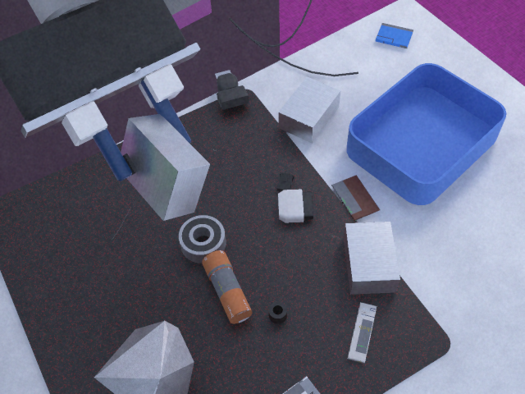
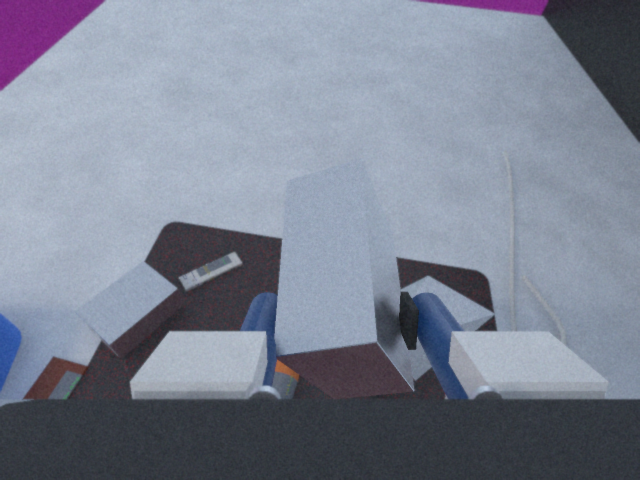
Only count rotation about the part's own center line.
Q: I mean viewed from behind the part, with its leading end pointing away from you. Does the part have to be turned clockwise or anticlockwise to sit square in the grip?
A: clockwise
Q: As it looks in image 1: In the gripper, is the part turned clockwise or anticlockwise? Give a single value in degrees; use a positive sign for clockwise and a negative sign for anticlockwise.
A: 22
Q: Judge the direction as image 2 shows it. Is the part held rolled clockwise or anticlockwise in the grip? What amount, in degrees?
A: anticlockwise, 22°
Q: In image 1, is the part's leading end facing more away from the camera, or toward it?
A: toward
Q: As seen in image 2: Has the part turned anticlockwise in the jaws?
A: yes
